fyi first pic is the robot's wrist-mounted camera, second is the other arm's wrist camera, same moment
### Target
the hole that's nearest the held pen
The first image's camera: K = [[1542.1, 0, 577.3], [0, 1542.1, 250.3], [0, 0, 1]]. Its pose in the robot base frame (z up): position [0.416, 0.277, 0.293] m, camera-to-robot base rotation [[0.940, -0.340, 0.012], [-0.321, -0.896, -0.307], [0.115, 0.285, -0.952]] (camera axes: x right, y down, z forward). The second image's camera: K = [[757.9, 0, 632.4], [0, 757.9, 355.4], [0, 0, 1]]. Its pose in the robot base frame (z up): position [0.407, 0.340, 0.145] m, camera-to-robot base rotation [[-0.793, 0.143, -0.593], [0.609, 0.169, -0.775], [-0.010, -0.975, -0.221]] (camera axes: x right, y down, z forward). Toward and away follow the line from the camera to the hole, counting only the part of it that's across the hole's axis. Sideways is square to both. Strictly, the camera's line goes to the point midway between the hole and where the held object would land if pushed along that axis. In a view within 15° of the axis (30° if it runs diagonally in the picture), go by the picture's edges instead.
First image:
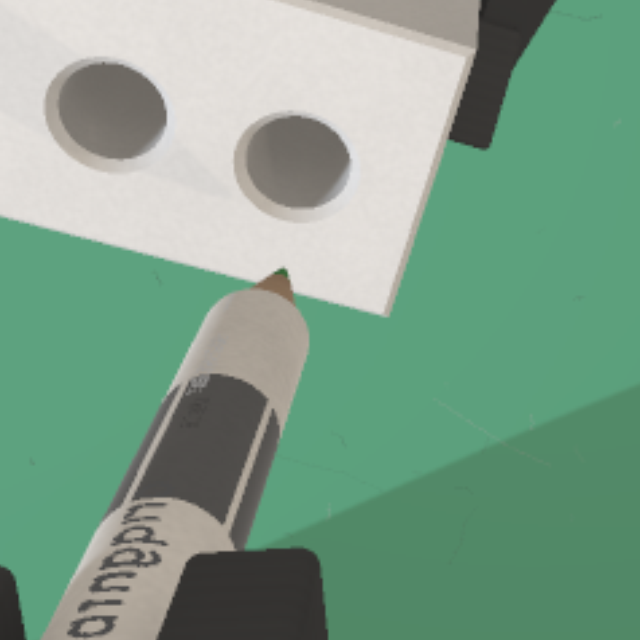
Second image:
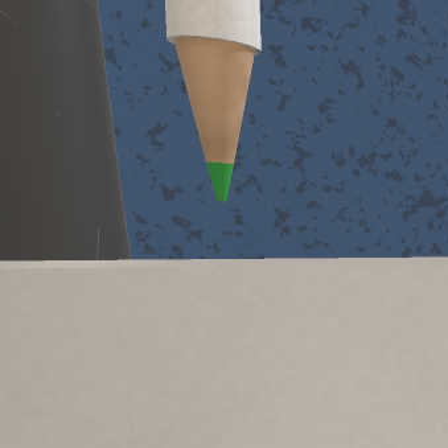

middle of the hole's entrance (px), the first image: (297, 168)
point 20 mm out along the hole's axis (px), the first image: (270, 267)
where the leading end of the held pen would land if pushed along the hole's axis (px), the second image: (221, 291)
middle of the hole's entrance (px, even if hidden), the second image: (205, 285)
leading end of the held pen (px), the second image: (221, 201)
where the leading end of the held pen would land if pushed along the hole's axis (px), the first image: (296, 219)
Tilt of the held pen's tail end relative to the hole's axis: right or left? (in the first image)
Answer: left
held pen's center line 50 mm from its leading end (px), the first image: (182, 515)
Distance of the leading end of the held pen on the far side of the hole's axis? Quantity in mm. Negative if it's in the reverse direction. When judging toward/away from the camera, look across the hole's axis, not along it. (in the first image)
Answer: +6.0
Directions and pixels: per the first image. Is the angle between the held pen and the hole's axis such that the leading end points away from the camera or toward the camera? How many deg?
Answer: away, 11.2 degrees
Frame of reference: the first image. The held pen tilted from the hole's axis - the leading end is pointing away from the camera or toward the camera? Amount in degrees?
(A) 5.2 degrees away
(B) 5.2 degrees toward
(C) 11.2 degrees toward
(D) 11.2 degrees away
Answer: D
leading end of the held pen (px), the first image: (283, 272)
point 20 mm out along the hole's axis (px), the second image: (206, 106)
